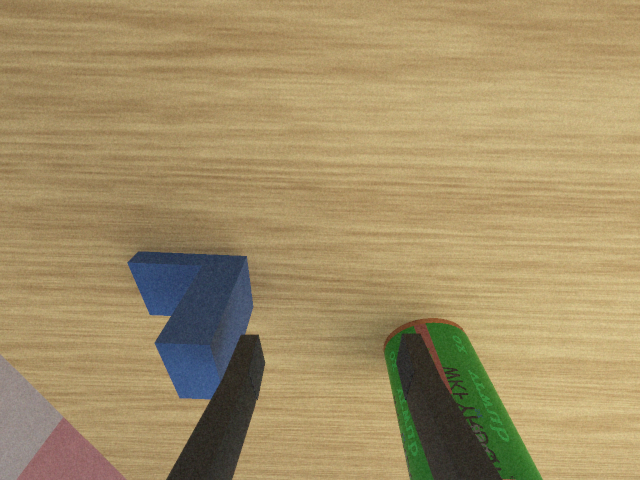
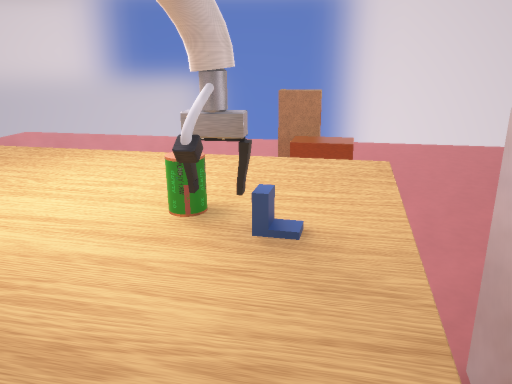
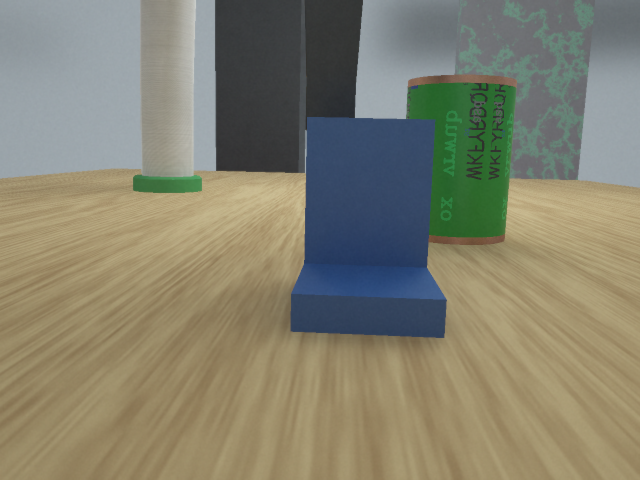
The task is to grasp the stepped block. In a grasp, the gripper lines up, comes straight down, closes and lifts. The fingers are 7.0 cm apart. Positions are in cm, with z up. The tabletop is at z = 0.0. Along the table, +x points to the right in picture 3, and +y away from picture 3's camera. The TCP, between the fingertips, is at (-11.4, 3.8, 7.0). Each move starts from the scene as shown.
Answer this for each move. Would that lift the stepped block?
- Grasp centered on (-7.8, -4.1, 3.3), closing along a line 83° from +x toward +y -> Yes
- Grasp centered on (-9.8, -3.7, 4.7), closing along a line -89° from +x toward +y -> Yes
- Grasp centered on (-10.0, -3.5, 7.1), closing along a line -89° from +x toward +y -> Yes
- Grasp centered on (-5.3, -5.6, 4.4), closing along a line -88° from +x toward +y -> No
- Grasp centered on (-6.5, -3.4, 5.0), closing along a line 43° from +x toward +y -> No
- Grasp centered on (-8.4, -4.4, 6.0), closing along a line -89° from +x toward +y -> Yes
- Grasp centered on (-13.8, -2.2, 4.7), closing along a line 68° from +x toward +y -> No
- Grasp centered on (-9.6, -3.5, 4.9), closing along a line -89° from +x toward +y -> Yes
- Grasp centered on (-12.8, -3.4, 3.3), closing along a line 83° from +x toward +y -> Yes
